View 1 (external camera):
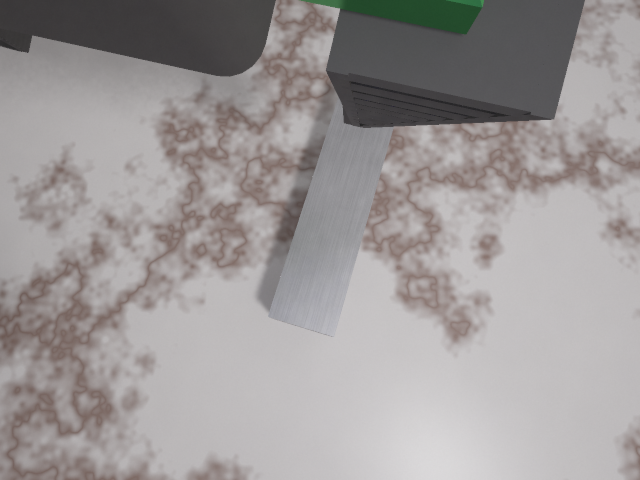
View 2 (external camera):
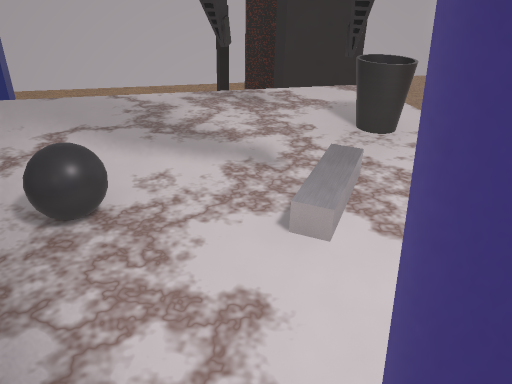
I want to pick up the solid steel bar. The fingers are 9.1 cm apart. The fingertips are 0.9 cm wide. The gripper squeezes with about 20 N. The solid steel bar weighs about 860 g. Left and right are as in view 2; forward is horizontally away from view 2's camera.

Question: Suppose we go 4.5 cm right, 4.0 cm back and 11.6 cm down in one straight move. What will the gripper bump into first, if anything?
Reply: Nothing
